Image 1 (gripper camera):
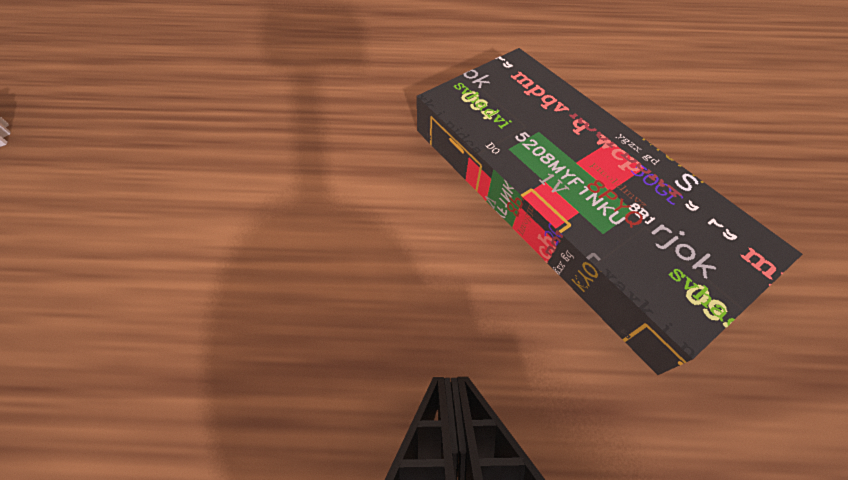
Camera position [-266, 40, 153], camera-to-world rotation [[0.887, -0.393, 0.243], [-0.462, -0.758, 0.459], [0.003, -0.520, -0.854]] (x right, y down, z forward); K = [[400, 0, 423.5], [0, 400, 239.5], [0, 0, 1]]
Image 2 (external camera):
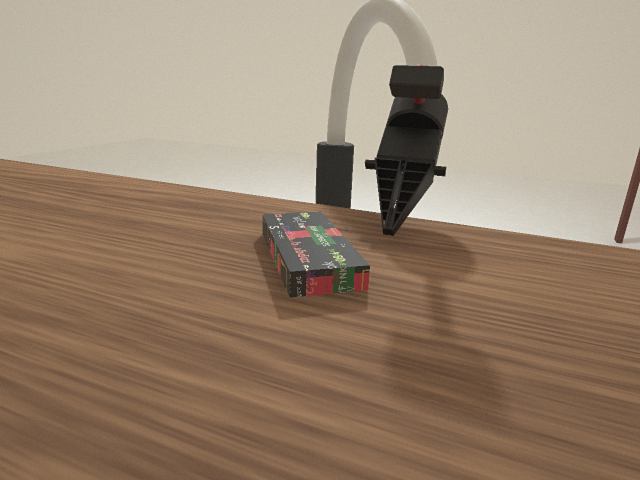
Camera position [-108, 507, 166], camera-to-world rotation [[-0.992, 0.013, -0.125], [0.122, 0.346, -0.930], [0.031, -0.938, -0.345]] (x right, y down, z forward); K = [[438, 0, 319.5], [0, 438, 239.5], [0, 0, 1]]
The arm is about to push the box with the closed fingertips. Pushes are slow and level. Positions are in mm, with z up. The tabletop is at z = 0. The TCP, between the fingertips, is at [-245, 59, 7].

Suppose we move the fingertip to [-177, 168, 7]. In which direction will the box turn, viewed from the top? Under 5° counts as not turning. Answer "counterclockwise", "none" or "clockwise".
clockwise

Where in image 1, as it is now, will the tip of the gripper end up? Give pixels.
[461, 129]

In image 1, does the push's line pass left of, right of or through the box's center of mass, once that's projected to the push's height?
Left of it
